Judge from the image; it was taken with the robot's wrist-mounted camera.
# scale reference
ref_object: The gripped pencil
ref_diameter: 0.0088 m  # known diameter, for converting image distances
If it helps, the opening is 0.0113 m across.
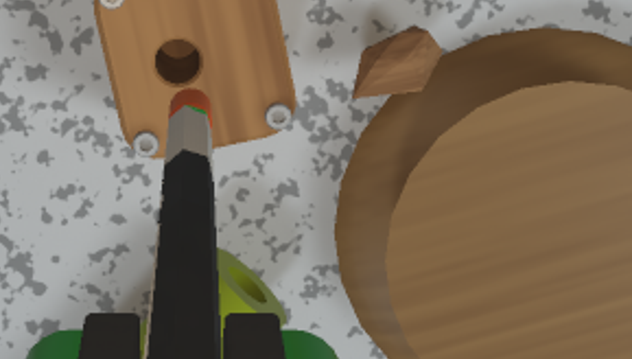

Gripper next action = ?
Shift the gripped pencil 2.9 mm left and 1.9 mm up in the image. Then slide it straight in.
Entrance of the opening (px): (177, 62)
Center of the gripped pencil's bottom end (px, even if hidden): (190, 107)
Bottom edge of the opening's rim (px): (177, 84)
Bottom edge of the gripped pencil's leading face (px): (190, 122)
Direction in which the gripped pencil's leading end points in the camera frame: [0.01, -0.15, 0.99]
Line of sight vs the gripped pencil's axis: 14°
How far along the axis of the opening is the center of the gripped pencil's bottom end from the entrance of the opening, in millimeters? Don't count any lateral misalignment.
Can't tell exactly from nearly end-on: probably 33 to 60 mm. A look from the side would help.
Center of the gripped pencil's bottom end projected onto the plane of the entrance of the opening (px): (189, 69)
